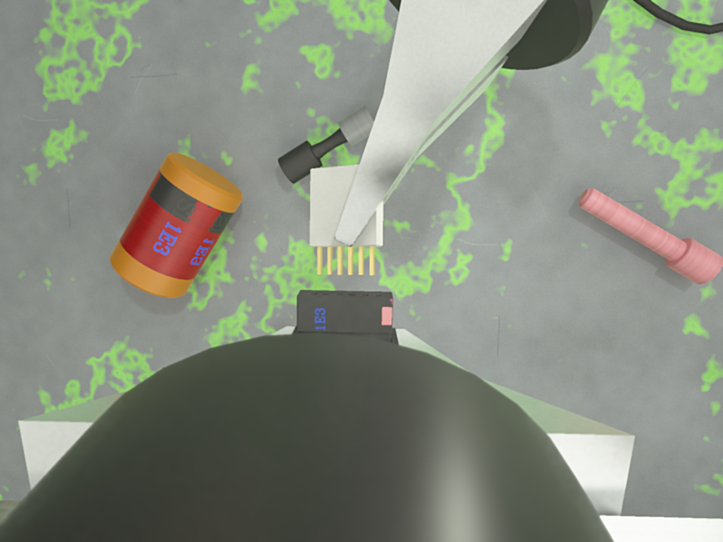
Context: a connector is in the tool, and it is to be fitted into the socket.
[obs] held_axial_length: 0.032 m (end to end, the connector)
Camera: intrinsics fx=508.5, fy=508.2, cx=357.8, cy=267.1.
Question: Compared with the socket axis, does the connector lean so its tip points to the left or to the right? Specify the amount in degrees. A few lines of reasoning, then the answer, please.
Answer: Tip at (345, 274)
30 mm back along its center line: (346, 174)
If it were straight, that would be at (346, 172)
The difference has a component of 0.4 px to the left
At about 3.42 px/mm, that's 0.4 / 3.42 = 0.1 mm
Its tail end leans asin(0.1 / 30) = 0° that way
So: 0°

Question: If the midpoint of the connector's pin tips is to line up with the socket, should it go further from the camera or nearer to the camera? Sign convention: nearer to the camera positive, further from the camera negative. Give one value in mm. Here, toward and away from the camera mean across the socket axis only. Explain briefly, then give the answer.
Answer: Tip at (345, 274), socket at (345, 294)
Gap along the axis ≈ 2.2 mm
Pushed straight in, it lands at (345, 281)
Its miss has a component of 12.4 px further from the camera
Scale that way ≈ 0.83 px/mm
Offset = 12.4 / 0.83 = 14.9 mm
So: +14.9

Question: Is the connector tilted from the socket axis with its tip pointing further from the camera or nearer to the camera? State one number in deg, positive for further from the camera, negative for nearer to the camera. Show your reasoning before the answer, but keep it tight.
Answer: If it were straight, the connector would be seen about 78° from end-on
It's seen about 89° from end-on
Its tail end leans 89 - 78 = 11° further from the camera, so its tip points nearer to the camera
So: -11

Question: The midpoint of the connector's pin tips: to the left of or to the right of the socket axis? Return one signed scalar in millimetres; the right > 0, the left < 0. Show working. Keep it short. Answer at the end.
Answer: Tip at (345, 274), socket at (345, 294)
Gap along the axis ≈ 2.2 mm
Pushed straight in, it lands at (345, 281)
Its miss has a component of 0.4 px to the left
Scale that way ≈ 3.52 px/mm
Offset = 0.4 / 3.52 = 0.1 mm
So: -0.1

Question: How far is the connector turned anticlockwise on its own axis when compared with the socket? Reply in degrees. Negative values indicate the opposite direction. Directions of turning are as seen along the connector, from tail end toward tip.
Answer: -25

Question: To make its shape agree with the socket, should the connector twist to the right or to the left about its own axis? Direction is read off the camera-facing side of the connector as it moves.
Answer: right

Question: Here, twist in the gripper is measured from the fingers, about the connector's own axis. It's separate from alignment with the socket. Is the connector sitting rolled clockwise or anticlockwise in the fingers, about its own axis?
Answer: clockwise
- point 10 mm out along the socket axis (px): (345, 257)
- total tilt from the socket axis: 11°
